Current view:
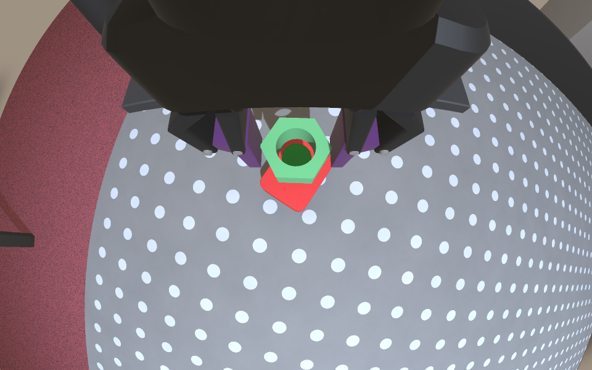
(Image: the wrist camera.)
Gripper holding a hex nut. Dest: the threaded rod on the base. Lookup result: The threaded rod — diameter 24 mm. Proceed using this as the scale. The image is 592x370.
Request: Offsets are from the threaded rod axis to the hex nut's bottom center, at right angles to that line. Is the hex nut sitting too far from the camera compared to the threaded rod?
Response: No

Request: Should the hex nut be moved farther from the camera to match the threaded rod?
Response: Yes
